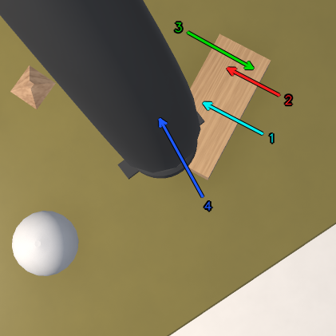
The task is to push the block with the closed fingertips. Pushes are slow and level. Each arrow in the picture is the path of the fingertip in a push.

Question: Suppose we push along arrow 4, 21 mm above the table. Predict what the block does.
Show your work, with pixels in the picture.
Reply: The push goes from (202, 196) to (160, 119).
In the picture, it goes mostly up.
The center of mass is at (213, 108).
The push's line passes left of the center of mass.
Pushing up, left of the center of mass, turns it clockwise.
Answer: It slides, and turns clockwise by about 30° (seen from above).
